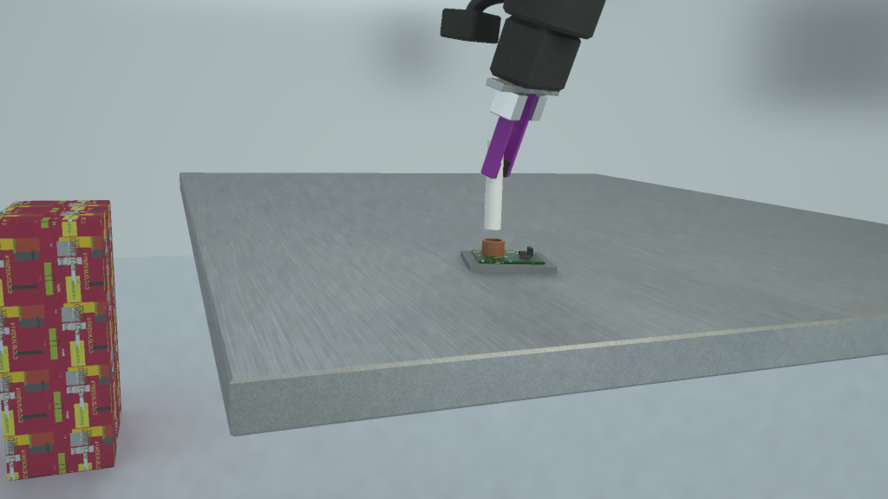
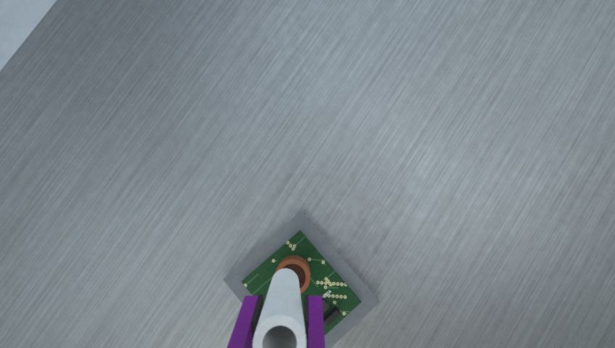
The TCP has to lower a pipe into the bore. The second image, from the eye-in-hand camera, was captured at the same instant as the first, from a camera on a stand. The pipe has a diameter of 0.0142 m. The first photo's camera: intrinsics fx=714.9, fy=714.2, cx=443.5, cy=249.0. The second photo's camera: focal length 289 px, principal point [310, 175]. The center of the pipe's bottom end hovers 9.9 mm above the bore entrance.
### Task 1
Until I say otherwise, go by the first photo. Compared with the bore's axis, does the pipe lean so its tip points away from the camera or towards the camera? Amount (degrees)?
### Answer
towards, 4.9°
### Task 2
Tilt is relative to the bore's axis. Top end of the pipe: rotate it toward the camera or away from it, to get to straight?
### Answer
Toward
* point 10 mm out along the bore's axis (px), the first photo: [494, 228]
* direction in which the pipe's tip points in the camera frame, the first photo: [-0.03, 0.99, 0.11]
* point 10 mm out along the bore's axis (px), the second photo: [291, 282]
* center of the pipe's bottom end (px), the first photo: [492, 229]
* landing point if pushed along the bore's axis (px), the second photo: [286, 277]
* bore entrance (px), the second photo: [292, 277]
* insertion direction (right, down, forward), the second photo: [0.00, 0.10, 1.00]
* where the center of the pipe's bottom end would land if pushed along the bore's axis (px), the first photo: [491, 240]
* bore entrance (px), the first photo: [493, 240]
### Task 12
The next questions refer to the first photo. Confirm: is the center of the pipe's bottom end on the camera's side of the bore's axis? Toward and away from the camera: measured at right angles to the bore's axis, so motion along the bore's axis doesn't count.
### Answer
yes
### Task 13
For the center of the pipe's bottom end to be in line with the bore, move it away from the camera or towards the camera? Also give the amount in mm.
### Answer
away, 2.7 mm
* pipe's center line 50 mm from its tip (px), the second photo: [282, 313]
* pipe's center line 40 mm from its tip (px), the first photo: [494, 182]
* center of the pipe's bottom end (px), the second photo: [285, 282]
